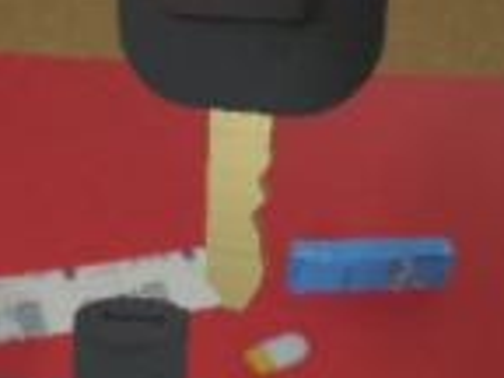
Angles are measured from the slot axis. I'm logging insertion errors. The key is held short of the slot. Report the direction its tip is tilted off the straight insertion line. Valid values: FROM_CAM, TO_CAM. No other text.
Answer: FROM_CAM
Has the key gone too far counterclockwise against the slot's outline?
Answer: No
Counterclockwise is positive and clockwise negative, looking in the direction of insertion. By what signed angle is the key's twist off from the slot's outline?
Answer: -20.1°
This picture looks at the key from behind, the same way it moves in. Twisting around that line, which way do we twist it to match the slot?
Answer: Counterclockwise.
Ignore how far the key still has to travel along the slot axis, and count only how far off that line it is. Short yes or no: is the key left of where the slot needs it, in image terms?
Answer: No
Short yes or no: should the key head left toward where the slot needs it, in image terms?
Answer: Yes
